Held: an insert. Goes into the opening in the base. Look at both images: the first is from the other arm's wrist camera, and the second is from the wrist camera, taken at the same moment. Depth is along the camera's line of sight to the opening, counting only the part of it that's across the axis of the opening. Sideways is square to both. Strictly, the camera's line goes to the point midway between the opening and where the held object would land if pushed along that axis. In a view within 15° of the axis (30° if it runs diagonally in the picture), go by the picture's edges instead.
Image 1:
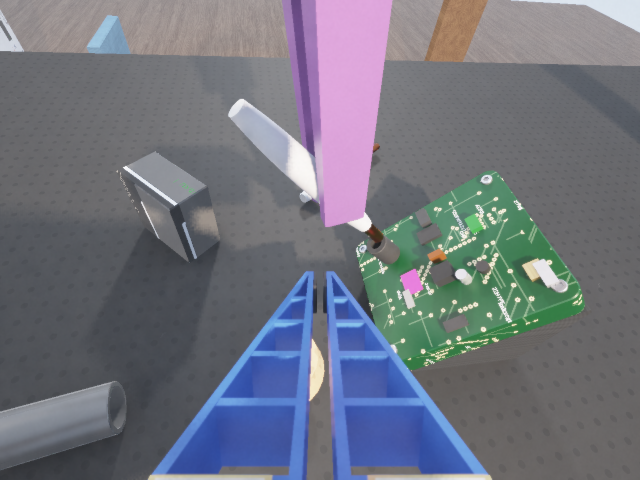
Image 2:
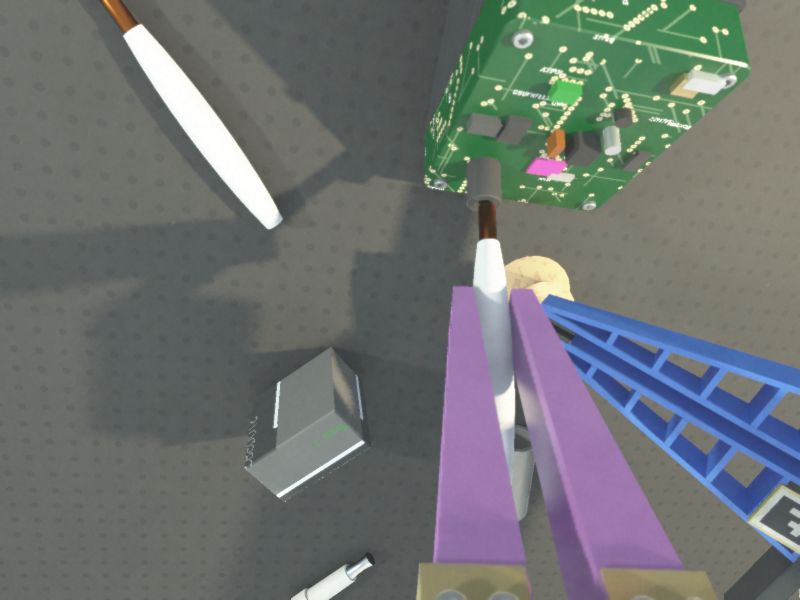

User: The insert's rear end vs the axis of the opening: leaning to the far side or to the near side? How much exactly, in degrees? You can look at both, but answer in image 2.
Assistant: 2.0 deg to the near side

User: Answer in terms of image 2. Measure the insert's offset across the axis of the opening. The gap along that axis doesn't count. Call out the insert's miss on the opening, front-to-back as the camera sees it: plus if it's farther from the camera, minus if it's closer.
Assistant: -3 mm

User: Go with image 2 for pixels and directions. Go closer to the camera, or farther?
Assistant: Farther.
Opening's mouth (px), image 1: x=375, y=243
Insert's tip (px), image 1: x=378, y=237
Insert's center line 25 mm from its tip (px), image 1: x=350, y=212
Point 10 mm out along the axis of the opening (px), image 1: x=364, y=234
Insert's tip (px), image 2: x=486, y=206
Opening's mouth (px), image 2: x=484, y=204
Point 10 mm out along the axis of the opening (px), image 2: x=484, y=232
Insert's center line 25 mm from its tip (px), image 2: x=489, y=278
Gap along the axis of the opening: 2 mm
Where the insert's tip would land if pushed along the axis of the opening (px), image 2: x=486, y=199
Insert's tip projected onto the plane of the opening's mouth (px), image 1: x=381, y=239

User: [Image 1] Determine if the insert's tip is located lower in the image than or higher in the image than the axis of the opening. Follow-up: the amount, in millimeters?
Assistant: 3 mm higher

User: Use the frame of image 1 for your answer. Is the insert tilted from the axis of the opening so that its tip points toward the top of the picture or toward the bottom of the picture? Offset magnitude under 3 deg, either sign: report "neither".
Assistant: neither

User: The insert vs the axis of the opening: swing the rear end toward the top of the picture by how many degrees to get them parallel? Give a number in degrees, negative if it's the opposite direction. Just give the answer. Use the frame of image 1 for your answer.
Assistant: -1.9
